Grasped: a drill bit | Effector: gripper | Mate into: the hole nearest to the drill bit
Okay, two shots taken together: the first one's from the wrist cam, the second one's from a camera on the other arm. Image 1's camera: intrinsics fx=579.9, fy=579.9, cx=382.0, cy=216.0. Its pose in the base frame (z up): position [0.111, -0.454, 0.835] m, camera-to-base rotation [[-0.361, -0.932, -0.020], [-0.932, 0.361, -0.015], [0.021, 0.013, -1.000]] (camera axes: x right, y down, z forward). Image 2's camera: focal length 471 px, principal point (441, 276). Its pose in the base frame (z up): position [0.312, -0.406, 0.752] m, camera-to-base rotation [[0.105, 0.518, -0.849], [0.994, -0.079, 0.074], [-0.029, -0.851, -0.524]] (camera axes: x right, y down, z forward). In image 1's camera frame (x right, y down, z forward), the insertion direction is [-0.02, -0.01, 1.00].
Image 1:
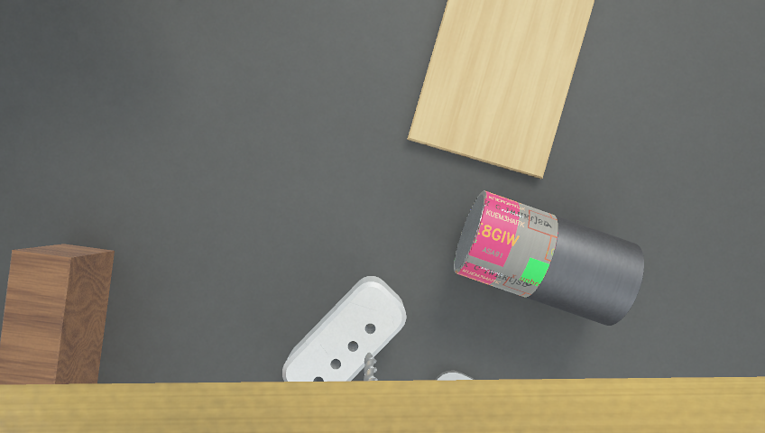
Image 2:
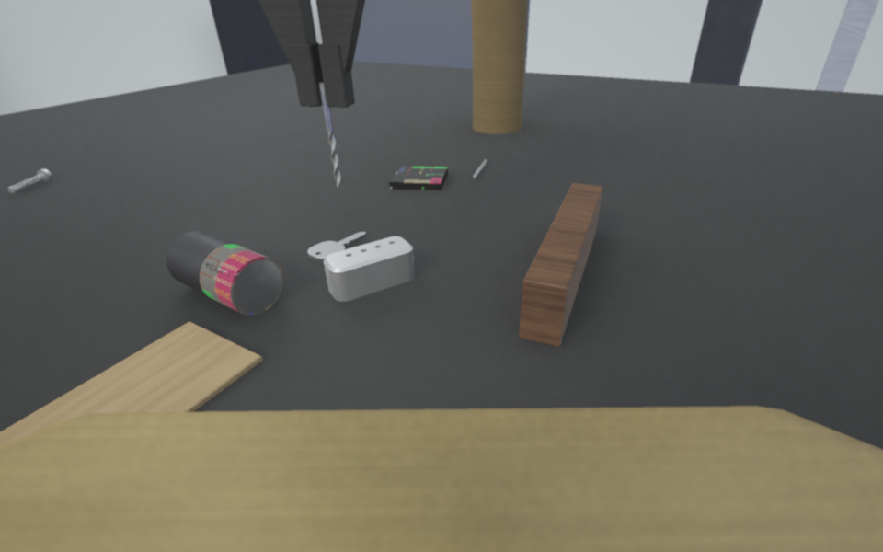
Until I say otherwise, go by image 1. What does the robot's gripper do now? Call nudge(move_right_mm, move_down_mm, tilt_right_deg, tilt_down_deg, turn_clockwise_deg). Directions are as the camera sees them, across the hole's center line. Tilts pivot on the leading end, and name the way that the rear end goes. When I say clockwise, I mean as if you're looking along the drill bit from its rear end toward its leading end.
nudge(0.0, 0.0, 0, 0, 0)
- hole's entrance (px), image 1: (370, 328)
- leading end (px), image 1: (370, 357)
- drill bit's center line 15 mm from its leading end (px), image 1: (370, 372)
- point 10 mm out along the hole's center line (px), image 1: (370, 334)
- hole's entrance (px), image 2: (348, 254)
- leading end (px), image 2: (338, 185)
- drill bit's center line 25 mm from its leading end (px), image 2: (331, 137)
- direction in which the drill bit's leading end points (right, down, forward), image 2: [0.03, 0.85, 0.52]
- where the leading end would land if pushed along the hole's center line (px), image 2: (348, 254)
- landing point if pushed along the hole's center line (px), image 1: (370, 328)
